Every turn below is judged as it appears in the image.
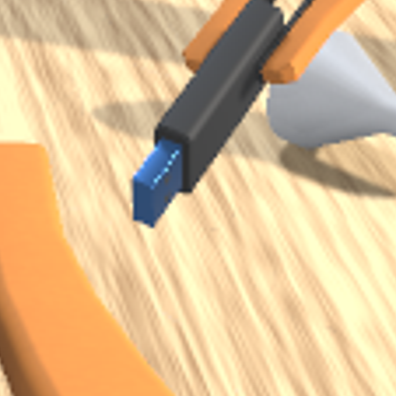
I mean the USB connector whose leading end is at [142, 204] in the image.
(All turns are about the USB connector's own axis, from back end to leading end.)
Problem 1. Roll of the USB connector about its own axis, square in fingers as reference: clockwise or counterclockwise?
Clockwise
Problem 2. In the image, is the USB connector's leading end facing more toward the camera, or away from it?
Toward
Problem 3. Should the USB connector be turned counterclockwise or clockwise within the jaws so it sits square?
Counterclockwise
